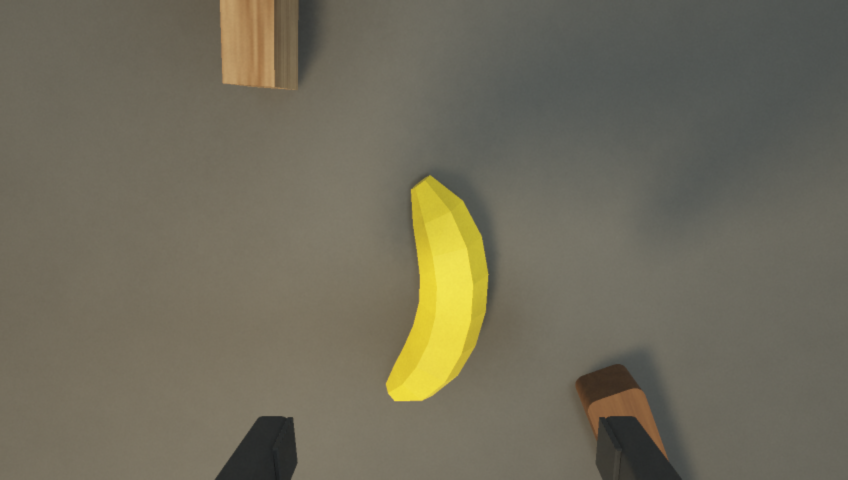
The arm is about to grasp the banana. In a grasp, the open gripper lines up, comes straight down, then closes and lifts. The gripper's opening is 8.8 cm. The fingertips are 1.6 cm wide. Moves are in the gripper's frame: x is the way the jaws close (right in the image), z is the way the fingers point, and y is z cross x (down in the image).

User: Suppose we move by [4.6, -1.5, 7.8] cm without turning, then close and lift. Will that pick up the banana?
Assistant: No

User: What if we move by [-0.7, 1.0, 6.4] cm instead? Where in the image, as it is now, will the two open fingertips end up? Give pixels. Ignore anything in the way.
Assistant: [323, 362] and [531, 362]

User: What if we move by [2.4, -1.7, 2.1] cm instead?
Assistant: [383, 351] and [657, 350]

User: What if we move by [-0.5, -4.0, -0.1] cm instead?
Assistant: [263, 314] and [589, 312]

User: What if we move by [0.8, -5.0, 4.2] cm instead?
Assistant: [339, 240] and [592, 237]

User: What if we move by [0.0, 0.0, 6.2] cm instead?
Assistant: [337, 344] and [550, 343]

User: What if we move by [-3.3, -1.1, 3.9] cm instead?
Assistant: [235, 345] and [474, 344]
